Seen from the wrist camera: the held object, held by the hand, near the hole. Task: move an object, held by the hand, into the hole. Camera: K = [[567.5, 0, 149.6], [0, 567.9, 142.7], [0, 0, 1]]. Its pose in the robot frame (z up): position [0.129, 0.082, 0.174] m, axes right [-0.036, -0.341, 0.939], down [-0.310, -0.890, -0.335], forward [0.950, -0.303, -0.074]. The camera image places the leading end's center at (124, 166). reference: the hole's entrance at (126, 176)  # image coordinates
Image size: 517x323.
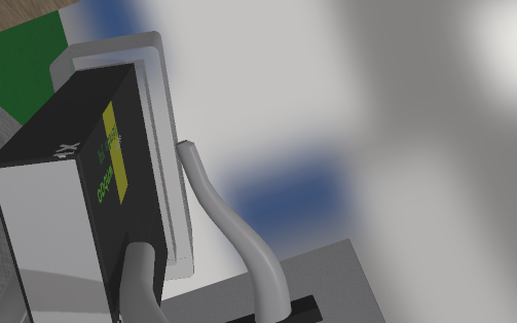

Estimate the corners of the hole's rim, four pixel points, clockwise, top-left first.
(69, 78), (141, 66), (176, 264), (112, 272)
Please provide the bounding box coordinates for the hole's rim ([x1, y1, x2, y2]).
[69, 66, 176, 272]
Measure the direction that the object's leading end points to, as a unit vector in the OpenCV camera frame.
[0.11, -0.35, 0.93]
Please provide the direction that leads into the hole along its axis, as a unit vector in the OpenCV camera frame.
[0.04, -0.34, 0.94]
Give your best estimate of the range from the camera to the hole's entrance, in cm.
21.1 cm
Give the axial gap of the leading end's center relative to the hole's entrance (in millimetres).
3
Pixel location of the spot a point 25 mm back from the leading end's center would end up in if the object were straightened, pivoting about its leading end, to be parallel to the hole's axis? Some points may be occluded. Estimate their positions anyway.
(118, 195)
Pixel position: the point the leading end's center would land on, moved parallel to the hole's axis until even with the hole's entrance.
(125, 163)
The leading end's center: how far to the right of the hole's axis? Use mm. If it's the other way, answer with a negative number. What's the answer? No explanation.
-1
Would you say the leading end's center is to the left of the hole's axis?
yes
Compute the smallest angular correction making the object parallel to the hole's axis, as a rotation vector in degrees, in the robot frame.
[0, 4, 0]
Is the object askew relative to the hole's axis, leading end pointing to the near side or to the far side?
near side
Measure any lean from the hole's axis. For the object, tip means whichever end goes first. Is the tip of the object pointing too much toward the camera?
Yes
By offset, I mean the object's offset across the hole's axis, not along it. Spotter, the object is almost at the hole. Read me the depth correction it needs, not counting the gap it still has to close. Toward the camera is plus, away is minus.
-5 mm
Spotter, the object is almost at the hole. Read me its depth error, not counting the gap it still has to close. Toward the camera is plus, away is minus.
+5 mm
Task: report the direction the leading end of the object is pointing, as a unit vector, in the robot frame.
[0.99, 0.00, 0.15]
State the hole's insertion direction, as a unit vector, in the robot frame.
[1.00, 0.00, 0.08]
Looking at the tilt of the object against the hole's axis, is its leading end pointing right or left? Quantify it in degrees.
3° right
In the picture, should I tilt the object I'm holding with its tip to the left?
Yes
